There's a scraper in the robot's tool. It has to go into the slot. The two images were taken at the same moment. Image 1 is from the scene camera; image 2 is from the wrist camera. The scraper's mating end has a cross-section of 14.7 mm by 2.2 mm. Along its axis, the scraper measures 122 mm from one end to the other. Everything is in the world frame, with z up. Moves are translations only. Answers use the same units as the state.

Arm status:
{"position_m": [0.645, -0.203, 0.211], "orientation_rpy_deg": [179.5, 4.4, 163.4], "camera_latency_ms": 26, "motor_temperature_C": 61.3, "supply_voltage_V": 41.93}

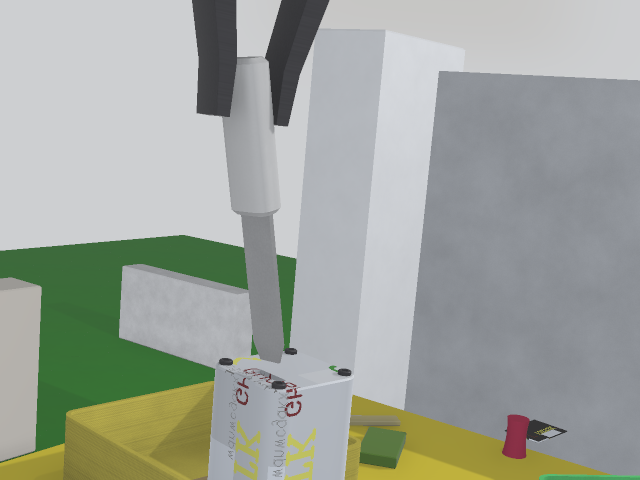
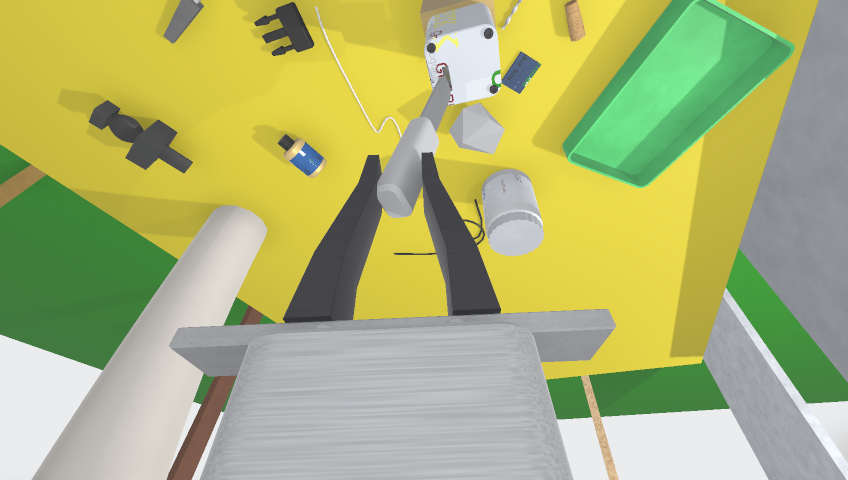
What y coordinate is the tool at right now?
-0.203
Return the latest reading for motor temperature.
61.3 C
